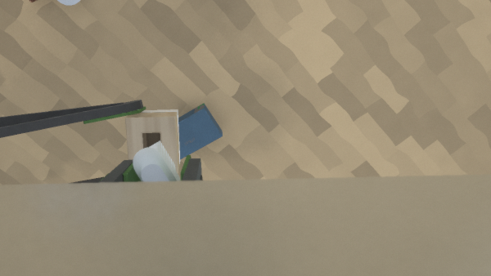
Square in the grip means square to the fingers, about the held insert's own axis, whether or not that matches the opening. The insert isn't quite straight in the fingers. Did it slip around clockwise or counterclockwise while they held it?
It slipped around counterclockwise, 28 degrees.

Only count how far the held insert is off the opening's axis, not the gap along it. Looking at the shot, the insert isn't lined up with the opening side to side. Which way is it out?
Right

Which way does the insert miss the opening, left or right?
right

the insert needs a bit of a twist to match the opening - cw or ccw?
cw

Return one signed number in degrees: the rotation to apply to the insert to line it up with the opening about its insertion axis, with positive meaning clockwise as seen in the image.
28

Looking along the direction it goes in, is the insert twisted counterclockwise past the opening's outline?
Yes.

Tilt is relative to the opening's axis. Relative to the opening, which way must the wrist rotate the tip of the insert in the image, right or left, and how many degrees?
Right, 6 degrees

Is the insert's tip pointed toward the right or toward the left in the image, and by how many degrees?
Toward the left, 6°

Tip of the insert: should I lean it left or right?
Right.

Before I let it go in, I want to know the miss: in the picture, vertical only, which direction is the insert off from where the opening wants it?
Down

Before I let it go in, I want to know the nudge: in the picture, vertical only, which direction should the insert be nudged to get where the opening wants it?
Up

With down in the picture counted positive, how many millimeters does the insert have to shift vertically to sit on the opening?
-1.0 mm

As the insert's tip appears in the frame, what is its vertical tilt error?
Tip tilted up

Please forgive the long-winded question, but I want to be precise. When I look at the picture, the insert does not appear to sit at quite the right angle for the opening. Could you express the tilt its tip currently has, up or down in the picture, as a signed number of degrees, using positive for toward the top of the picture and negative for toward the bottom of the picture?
+2°

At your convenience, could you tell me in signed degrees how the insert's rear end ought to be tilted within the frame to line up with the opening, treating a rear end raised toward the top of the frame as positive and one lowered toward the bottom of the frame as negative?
+2°
